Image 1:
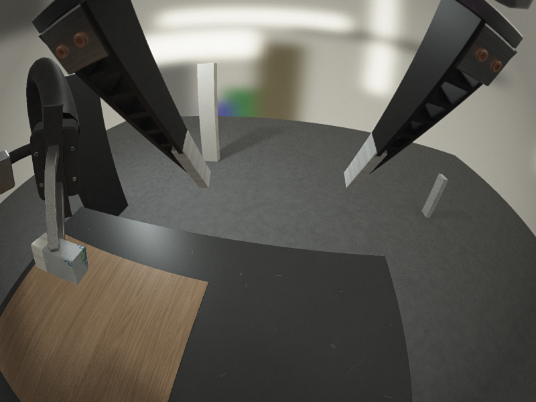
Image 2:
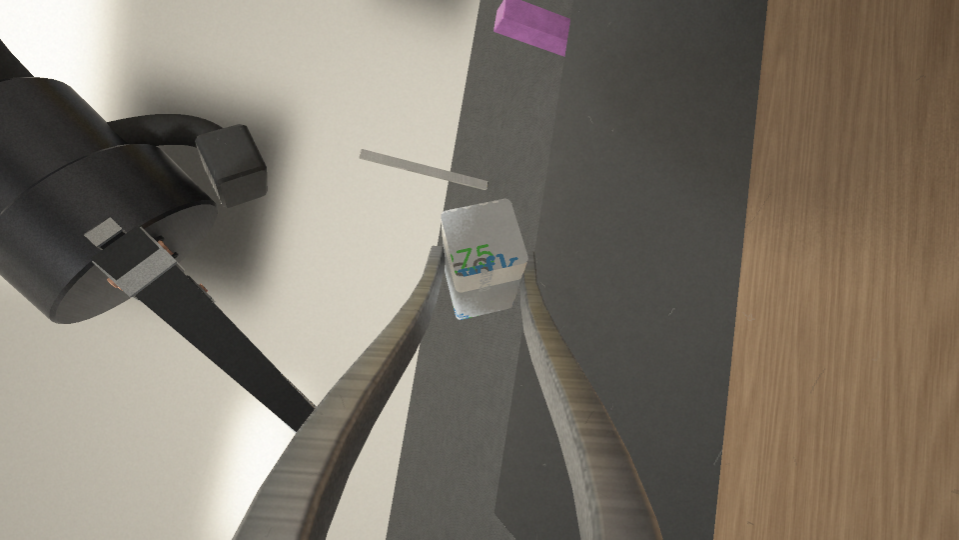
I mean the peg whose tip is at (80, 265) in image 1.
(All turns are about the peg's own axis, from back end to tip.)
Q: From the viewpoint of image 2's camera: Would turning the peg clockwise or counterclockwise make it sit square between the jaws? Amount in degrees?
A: Clockwise, 18 deg
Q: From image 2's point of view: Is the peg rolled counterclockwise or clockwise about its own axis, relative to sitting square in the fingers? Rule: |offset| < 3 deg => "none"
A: Counterclockwise
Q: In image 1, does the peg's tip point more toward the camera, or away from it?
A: Toward
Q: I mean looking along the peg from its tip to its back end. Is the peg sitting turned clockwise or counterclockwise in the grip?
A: Clockwise
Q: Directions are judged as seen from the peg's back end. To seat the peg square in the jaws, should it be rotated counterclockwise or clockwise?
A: Clockwise
